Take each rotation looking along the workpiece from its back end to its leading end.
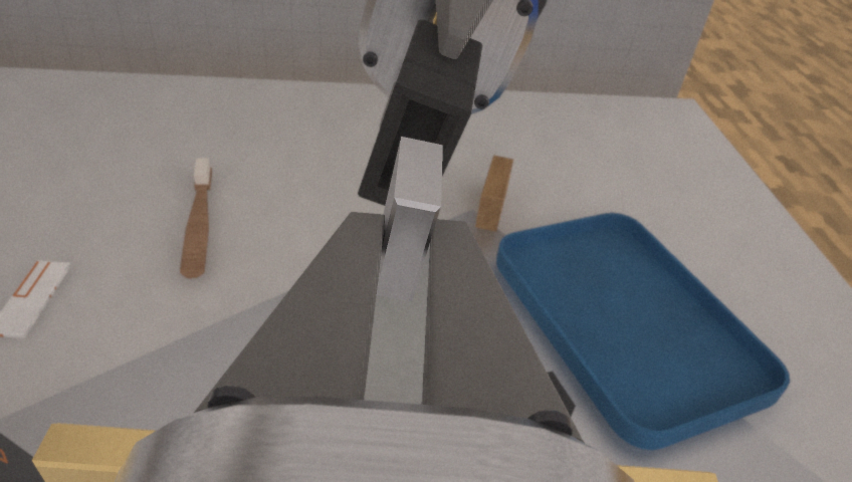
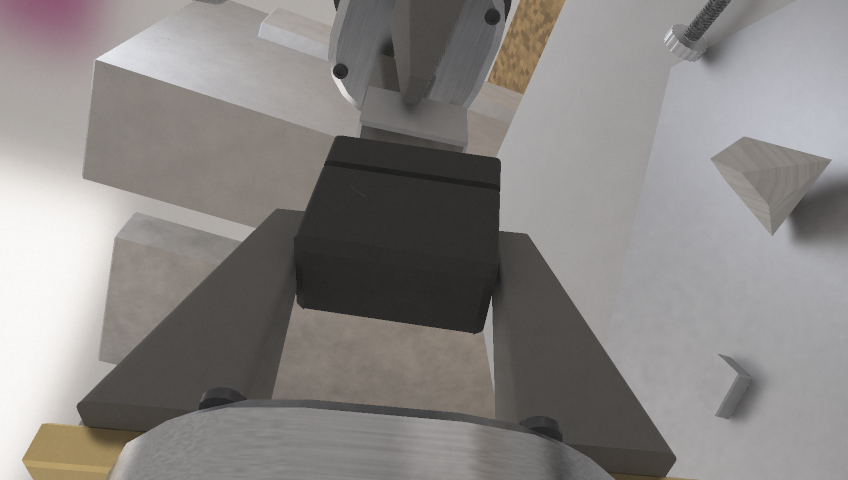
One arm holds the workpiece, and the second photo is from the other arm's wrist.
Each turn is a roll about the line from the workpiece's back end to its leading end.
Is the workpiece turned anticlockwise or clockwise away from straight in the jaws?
clockwise
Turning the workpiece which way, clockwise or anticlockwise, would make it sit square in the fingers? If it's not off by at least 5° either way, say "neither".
anticlockwise
